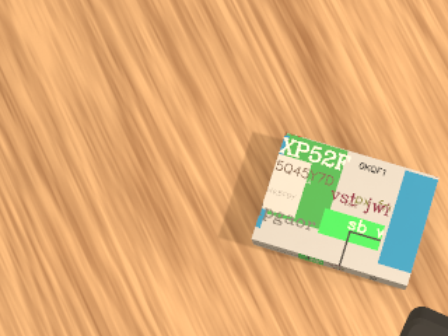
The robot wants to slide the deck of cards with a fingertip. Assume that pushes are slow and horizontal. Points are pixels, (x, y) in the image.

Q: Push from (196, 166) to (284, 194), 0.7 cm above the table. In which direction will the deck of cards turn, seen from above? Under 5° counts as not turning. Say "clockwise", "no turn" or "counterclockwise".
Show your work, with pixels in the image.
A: In the image, it goes mostly right.
The center of mass is at (345, 211).
The push's line passes through the center of mass.
Pushing right, through the center of mass, slides it with almost no turn.
Answer: no turn
